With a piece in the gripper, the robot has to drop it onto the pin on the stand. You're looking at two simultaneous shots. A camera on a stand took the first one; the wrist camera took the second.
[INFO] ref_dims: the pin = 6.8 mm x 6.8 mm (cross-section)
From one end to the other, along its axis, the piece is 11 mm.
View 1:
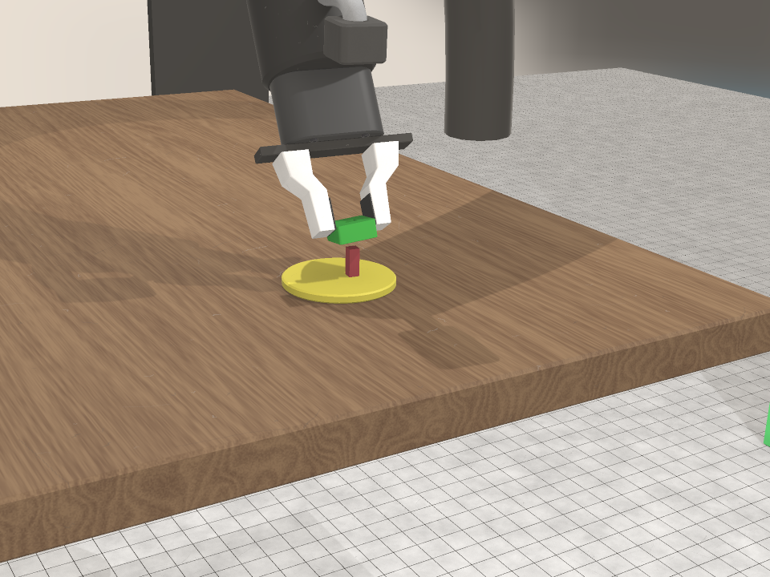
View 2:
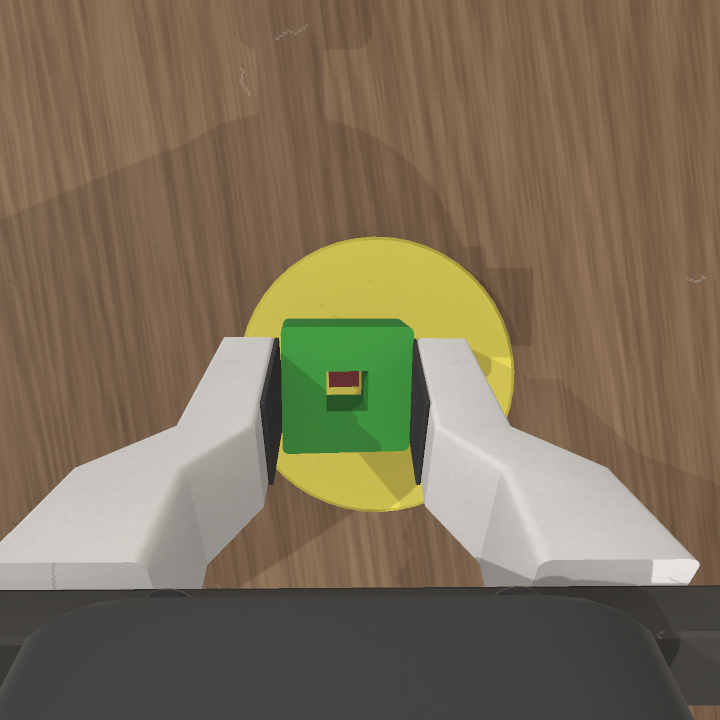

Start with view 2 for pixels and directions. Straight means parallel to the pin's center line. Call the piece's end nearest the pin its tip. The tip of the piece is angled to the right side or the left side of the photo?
It is angled to the left side.

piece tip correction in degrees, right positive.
6

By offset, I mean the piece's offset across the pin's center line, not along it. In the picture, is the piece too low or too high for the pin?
It's too low in the picture.

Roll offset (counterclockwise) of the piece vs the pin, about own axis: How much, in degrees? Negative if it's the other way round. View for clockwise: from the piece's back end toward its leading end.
-2

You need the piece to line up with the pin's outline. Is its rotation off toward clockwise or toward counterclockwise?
It's off toward clockwise.

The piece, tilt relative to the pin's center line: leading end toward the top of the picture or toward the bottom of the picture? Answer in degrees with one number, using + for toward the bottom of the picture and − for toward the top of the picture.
-10
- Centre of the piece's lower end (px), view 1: [352, 238]
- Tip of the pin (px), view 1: [352, 247]
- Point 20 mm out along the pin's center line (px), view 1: [353, 216]
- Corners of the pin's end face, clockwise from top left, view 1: [345, 246], [355, 245], [359, 248], [349, 249]
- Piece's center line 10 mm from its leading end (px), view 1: [349, 223]
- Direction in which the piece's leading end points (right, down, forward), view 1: [0.15, 0.96, 0.22]
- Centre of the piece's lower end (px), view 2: [342, 376]
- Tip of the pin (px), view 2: [343, 371]
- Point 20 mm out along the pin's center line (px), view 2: [340, 378]
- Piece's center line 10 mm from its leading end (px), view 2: [346, 389]
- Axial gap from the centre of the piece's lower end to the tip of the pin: 5.5 mm
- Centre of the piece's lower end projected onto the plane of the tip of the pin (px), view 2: [343, 374]
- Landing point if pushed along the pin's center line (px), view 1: [352, 247]

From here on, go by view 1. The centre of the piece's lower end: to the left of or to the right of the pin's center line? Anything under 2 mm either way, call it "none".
none
